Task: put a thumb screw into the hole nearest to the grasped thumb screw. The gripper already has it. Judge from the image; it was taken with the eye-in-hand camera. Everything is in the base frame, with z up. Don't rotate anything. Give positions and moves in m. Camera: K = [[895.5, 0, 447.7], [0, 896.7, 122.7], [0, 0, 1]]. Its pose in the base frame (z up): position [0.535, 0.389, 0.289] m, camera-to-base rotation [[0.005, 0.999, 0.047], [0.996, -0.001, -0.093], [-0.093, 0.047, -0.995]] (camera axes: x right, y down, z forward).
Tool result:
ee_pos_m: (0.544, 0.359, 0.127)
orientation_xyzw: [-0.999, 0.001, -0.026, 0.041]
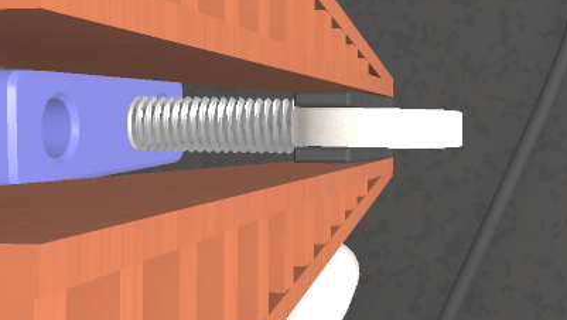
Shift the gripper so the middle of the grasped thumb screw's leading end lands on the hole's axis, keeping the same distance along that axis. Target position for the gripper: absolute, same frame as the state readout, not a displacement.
(0.545, 0.359, 0.125)
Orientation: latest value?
[-0.999, 0.001, -0.026, 0.041]
